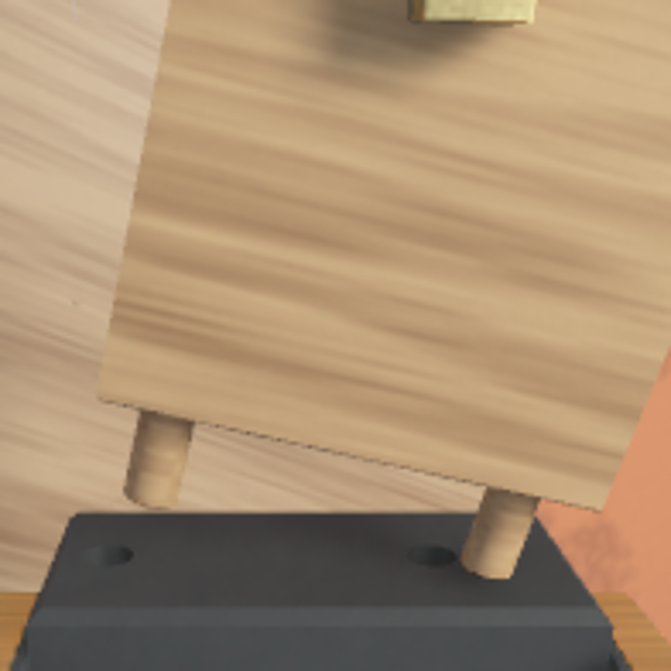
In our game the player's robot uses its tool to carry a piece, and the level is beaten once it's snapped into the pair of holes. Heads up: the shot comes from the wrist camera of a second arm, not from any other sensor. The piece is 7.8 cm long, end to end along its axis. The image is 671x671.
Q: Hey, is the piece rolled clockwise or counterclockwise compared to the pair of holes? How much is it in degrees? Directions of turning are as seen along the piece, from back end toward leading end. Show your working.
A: Across its leading end, its midline runs from x=123, y=494 to x=507, y=575
Matched to the pair of holes, that would run from x=124, y=491 to x=509, y=578
So it's rolled about 2° counterclockwise
Answer: 2° counterclockwise
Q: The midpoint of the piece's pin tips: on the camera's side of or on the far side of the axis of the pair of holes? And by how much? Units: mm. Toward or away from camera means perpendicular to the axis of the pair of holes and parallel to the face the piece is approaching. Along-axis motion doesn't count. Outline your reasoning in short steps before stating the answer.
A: Leading end at x=320, y=535, pair of holes at x=269, y=555
Gap along the axis ≈ 6.9 mm
Pushed straight in, it lands at x=318, y=581
Its miss has a component of 25.2 px towards the camera
Scale that way ≈ 2.89 px/mm
Offset = 25.2 / 2.89 = 8.7 mm
Answer: 8.7 mm to the camera's side
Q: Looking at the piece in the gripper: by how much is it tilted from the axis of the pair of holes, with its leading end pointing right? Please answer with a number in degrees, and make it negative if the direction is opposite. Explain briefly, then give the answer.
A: Leading end at x=320, y=535
50 mm back along its center line: x=434, y=152
If it were straight, that would be at x=333, y=138
The difference has a component of 101.8 px right
At about 8.63 px/mm, that's 101.8 / 8.63 = 11.8 mm
Its back end leans asin(11.8 / 50) = 14° that way, so its leading end points left
Answer: -14
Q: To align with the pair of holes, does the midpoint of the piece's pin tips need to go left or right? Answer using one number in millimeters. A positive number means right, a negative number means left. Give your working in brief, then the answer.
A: Leading end at x=320, y=535, pair of holes at x=269, y=555
Gap along the axis ≈ 6.9 mm
Pushed straight in, it lands at x=318, y=581
Its miss has a component of 50.1 px right
Scale that way ≈ 7.02 px/mm
Offset = 50.1 / 7.02 = 7.1 mm
Answer: -7.1
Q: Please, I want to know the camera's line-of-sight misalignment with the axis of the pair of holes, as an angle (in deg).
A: 66
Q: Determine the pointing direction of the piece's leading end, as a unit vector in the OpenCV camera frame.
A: [-0.24, 0.88, 0.41]
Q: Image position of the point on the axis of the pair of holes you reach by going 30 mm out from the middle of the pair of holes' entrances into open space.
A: x=271, y=351
